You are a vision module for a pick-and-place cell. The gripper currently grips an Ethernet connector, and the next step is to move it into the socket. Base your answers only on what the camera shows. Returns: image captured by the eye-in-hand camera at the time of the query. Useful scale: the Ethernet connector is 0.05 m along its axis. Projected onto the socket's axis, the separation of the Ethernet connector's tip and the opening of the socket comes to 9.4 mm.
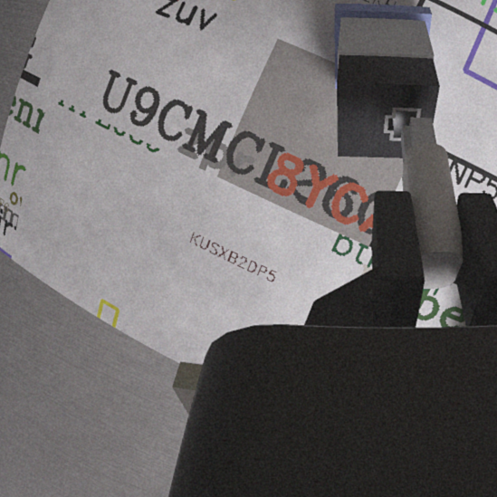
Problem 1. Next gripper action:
Shift the Ethernet connector 4.2 mm to the left and 4.6 mm further from the camera. Then slide it straight in.
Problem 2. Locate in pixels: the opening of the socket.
(404, 124)
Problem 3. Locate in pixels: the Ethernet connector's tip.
(419, 131)
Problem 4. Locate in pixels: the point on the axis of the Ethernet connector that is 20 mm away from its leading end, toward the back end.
(425, 178)
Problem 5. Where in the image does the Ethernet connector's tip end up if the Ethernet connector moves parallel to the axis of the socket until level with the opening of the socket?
(416, 112)
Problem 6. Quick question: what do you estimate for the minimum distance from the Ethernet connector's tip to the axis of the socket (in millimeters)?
6.2
